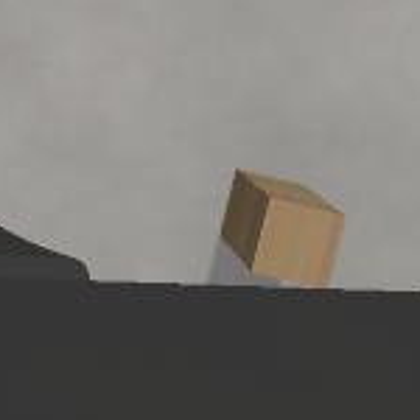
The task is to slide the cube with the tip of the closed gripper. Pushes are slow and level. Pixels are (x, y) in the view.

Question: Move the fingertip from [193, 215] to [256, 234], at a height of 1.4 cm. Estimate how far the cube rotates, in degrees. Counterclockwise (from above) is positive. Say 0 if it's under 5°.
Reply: 15
